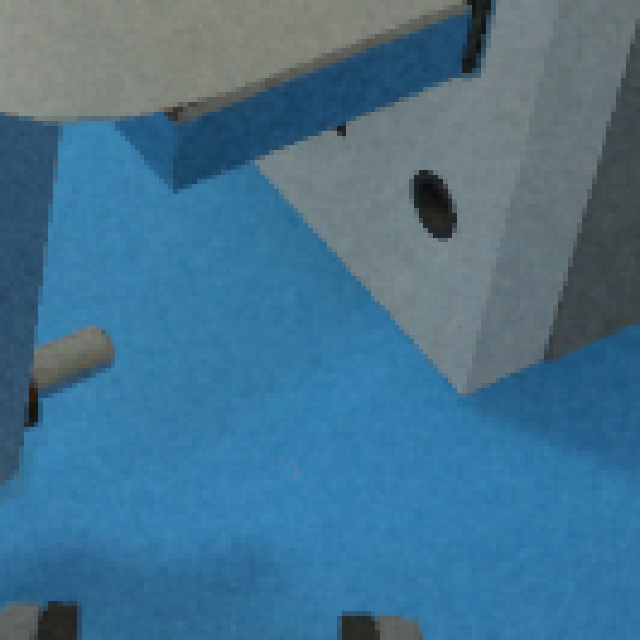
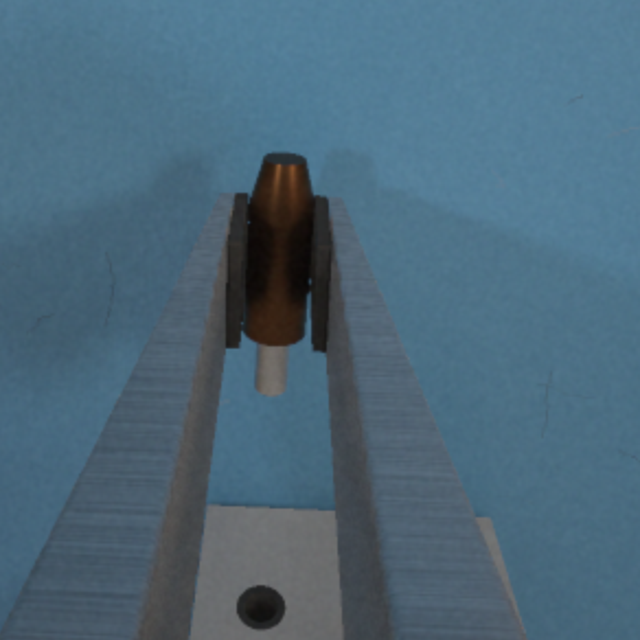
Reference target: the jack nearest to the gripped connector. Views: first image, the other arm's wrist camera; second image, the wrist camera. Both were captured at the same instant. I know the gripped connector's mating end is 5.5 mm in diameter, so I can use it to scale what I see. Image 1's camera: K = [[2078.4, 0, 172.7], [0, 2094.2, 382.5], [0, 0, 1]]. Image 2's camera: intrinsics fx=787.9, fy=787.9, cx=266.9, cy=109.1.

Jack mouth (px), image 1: [433, 204]
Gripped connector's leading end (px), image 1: [107, 344]
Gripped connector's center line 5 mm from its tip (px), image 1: [68, 361]
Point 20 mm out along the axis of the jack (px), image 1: [296, 261]
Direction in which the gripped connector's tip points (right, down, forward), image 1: [0.87, -0.38, 0.32]
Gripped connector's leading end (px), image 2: [270, 390]
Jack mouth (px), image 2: [260, 607]
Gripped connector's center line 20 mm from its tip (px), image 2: [277, 278]
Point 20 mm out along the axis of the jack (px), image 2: [263, 518]
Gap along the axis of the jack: 45 mm
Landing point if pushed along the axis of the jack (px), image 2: [263, 600]
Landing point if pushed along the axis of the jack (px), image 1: [430, 210]
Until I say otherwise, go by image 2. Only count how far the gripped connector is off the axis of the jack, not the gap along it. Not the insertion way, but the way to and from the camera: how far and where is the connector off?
1 mm too far from the camera
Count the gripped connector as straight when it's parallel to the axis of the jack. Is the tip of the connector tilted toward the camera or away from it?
toward
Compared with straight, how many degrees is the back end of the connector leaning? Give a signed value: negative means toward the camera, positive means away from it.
+3.7°
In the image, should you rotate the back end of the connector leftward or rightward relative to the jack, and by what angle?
Leftward, 1.6°
